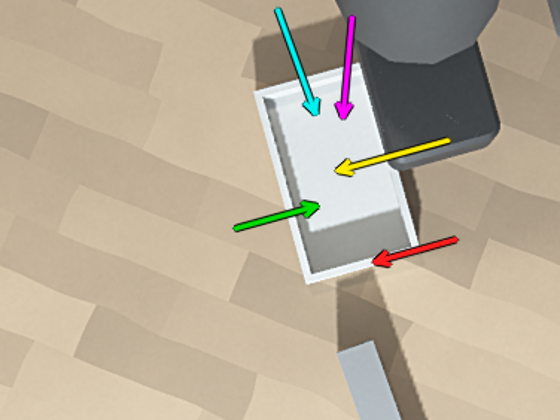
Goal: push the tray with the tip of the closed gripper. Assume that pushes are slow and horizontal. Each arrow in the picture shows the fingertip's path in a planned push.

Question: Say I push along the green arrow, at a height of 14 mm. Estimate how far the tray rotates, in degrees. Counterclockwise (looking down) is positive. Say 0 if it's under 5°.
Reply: 8
